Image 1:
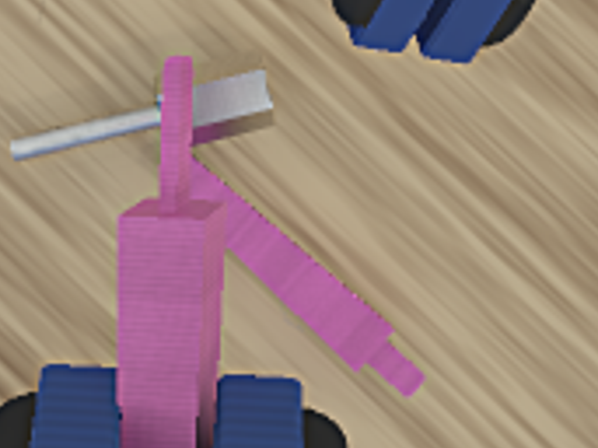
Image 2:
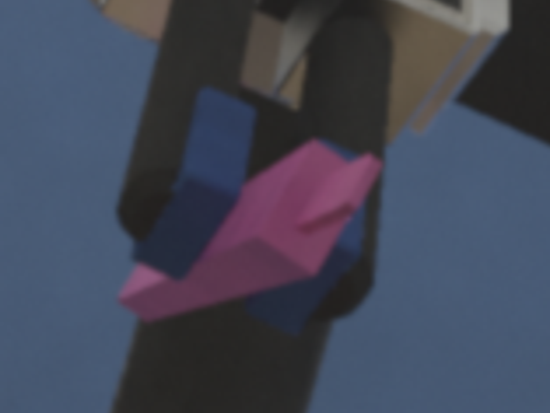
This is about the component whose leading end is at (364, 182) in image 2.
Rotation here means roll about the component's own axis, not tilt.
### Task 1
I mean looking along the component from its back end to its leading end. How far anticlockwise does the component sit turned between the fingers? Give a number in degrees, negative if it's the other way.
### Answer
9.6
